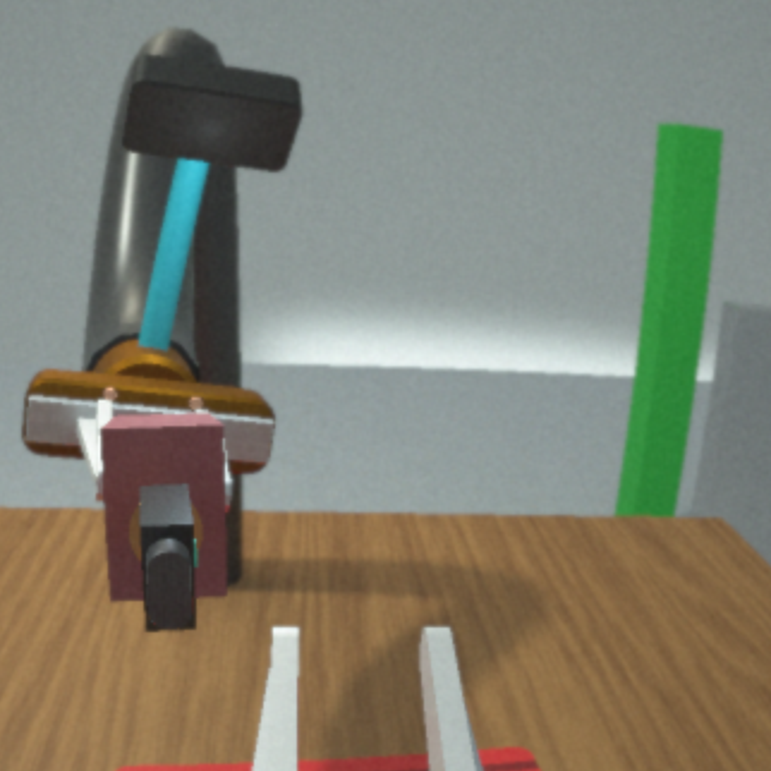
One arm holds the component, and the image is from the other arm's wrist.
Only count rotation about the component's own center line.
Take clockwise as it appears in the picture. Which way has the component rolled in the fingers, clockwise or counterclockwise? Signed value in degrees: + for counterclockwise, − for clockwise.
8
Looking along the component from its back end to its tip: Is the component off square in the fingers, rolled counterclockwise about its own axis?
no
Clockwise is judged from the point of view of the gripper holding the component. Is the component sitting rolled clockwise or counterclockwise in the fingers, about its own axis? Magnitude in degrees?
clockwise, 8°
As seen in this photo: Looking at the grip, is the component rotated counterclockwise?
yes
